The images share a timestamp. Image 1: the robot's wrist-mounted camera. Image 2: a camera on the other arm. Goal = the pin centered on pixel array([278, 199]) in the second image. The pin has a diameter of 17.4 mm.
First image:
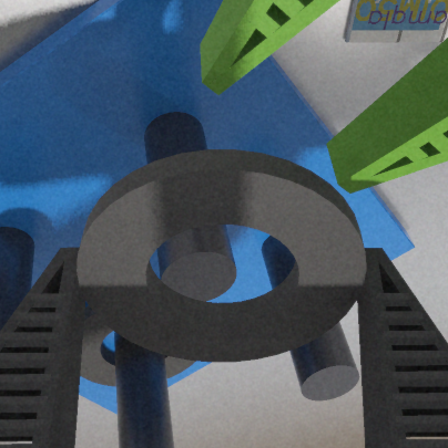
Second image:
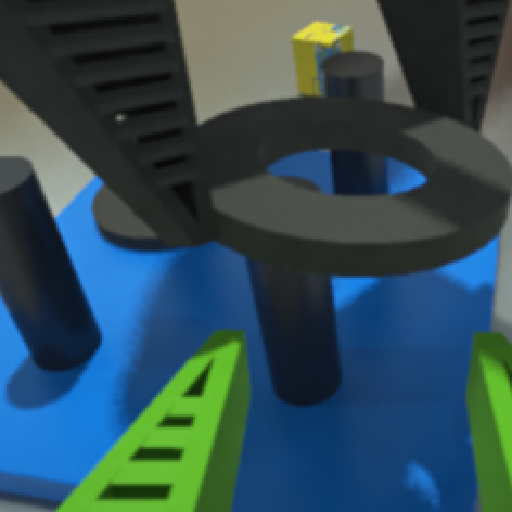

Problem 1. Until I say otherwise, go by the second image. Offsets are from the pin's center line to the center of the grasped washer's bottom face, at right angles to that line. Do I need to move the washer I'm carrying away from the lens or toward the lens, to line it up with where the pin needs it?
I need to move it away from the lens.
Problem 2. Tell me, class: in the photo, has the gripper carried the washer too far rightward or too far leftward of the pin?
It has carried it too far rightward.
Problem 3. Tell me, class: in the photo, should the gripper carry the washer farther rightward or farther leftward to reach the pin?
It should carry it farther leftward.
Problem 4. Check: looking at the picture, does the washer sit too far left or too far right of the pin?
Too far right
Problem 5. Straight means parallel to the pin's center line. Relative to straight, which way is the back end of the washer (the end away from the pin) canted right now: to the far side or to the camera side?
Far side
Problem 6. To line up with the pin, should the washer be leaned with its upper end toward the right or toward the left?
Its upper end should be leaned toward the left.
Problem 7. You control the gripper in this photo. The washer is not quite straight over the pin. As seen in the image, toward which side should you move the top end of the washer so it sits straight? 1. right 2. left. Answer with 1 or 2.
2
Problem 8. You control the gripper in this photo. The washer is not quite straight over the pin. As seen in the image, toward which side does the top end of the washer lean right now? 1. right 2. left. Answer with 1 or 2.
1
